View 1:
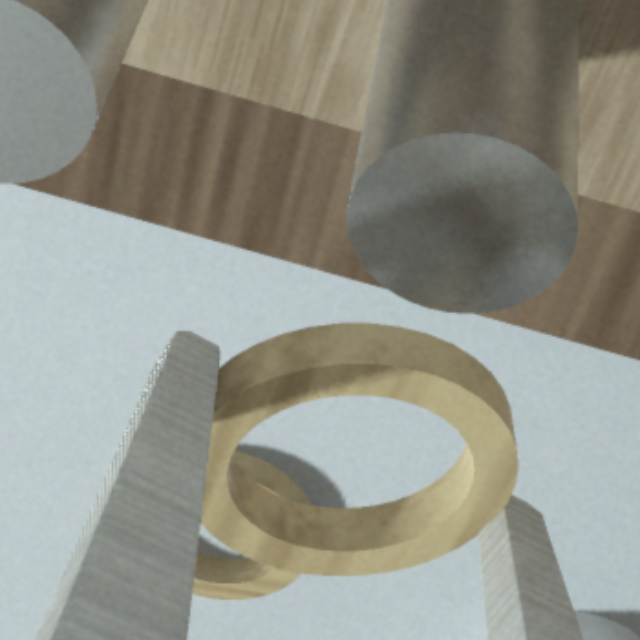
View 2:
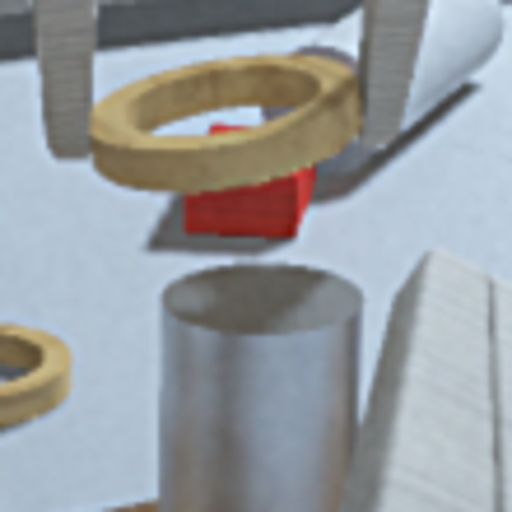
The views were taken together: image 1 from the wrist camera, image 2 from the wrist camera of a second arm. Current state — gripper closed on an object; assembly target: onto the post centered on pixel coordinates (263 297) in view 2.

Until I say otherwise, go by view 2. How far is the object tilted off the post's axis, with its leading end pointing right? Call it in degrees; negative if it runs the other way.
9

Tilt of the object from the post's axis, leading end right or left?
right

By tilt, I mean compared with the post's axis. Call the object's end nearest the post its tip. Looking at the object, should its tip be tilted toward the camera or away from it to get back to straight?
toward

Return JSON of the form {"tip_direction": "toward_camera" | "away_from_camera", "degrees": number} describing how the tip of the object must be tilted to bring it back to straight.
{"tip_direction": "toward_camera", "degrees": 3}

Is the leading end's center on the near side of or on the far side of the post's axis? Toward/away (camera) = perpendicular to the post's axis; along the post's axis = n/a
far side

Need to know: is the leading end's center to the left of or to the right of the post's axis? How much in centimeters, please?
left, 0.4 cm

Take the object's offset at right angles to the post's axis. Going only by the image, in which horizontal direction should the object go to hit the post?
Rightward
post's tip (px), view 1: (461, 227)
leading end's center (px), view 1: (348, 433)
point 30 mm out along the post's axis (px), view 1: (436, 484)
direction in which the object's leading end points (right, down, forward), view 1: [-0.04, -0.64, 0.77]
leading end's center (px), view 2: (228, 141)
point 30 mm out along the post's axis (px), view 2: (270, 6)
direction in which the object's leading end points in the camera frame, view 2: [0.12, 0.97, 0.23]
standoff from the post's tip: 1.1 cm
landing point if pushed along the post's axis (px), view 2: (226, 239)
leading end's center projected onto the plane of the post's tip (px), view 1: (362, 348)

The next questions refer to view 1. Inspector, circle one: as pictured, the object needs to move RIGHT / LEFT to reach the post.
Right

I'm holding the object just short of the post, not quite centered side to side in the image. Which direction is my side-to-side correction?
Rightward.
